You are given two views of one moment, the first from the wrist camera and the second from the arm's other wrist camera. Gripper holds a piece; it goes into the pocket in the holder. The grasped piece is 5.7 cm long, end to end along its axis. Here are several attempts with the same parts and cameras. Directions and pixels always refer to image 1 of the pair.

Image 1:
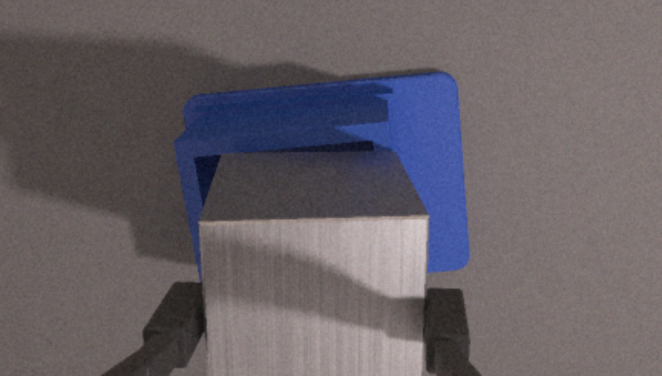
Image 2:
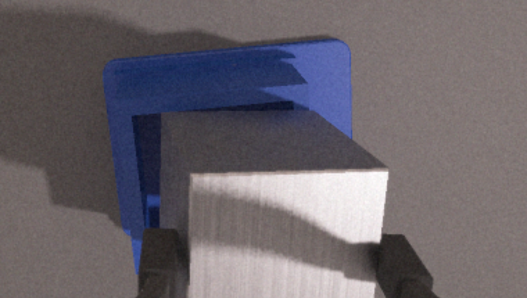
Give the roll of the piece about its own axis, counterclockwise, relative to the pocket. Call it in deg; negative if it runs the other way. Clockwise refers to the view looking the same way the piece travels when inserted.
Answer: -7

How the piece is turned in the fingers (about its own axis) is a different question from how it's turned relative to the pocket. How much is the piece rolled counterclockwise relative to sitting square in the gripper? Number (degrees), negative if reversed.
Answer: 0

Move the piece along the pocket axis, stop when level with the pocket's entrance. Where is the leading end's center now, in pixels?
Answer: [312, 227]

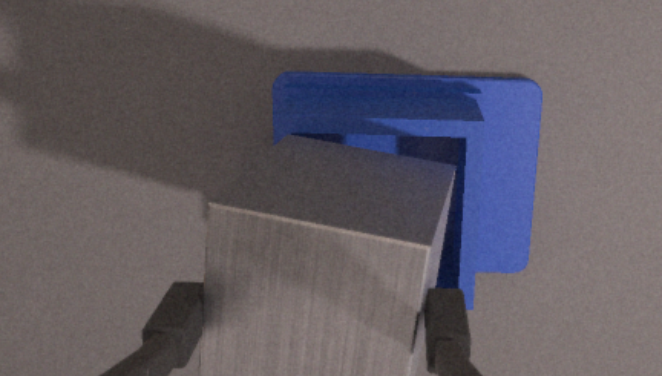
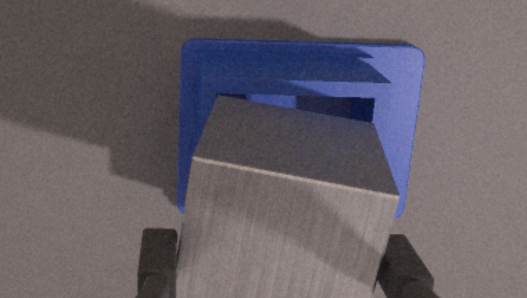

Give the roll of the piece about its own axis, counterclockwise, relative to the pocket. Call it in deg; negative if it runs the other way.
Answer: -7

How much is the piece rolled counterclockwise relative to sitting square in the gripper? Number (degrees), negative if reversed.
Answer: -7

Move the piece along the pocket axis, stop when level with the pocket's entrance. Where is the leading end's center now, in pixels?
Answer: [362, 215]

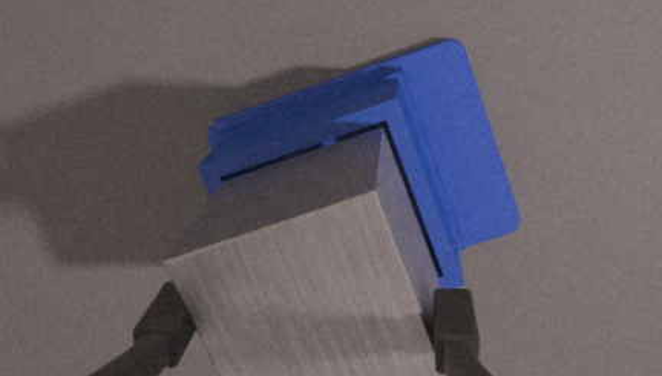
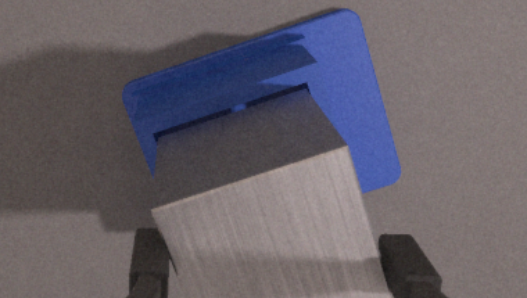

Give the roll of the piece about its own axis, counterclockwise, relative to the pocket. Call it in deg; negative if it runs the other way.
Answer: 0

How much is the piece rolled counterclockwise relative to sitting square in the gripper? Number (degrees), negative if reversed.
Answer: 21

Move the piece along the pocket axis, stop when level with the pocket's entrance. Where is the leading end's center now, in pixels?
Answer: [333, 225]
